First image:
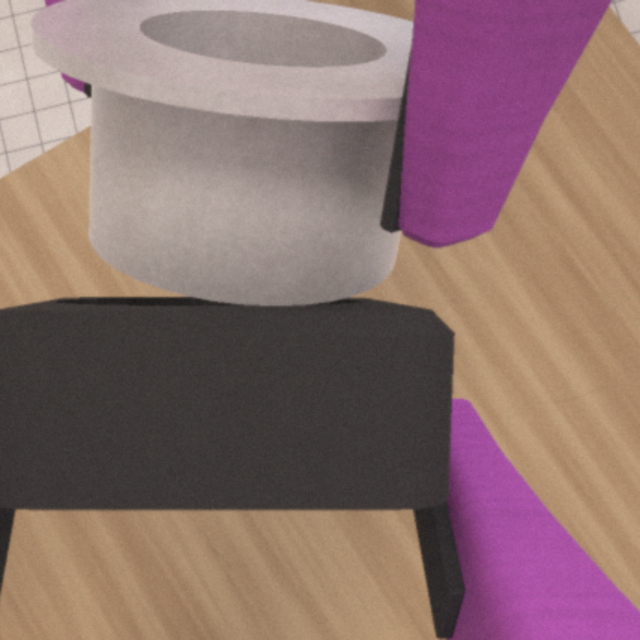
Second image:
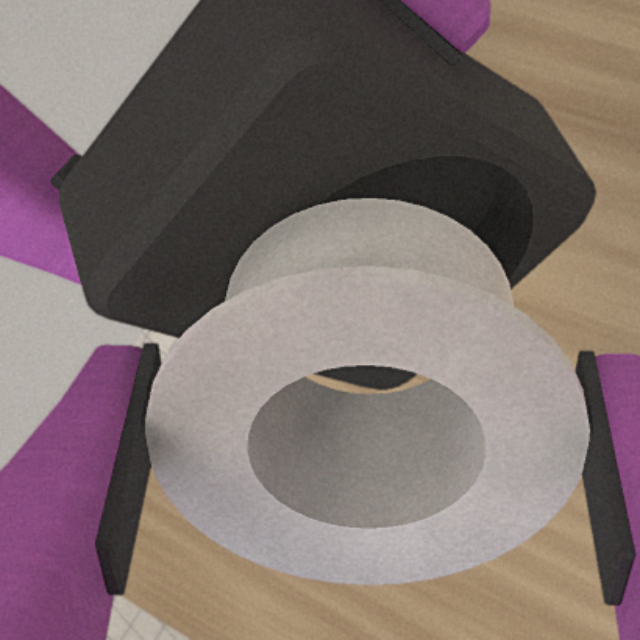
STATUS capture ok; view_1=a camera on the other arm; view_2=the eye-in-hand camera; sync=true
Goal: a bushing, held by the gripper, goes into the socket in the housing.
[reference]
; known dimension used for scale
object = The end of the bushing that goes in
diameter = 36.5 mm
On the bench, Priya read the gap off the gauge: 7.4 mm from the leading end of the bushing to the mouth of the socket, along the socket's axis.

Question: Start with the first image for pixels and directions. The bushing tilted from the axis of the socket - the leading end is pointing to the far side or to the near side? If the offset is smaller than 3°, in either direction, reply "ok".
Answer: far side

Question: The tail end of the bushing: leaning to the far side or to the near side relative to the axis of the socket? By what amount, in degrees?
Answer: 23° to the near side

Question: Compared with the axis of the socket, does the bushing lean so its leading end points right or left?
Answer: left

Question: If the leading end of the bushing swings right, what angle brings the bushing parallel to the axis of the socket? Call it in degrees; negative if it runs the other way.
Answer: 5

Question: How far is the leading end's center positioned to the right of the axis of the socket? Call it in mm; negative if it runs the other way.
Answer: 4

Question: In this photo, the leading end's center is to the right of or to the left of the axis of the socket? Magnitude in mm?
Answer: 4 mm right

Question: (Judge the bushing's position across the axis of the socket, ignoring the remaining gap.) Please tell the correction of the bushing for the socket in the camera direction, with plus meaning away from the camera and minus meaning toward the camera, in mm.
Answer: +6 mm
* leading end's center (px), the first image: (242, 239)
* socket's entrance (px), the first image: (209, 301)
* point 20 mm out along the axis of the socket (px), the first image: (208, 136)
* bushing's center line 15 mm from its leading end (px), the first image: (255, 112)
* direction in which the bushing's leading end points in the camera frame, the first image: [-0.08, 0.84, 0.54]
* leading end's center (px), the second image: (369, 318)
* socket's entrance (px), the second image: (399, 267)
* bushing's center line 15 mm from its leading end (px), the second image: (367, 401)
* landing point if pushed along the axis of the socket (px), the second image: (349, 276)
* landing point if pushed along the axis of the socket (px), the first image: (242, 302)
